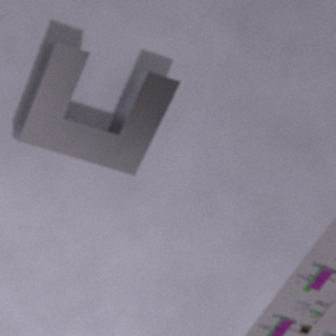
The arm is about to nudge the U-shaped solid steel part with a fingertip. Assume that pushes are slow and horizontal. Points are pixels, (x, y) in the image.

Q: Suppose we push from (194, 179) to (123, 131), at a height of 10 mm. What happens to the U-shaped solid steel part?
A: It slides along with almost no turn.
